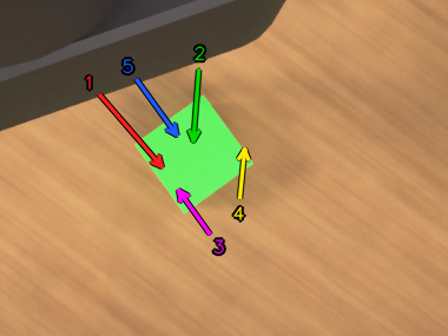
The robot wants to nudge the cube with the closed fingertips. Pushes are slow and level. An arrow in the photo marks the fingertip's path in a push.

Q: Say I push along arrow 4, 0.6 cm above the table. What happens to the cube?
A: It slides, and turns counterclockwise by about 25° (seen from above).
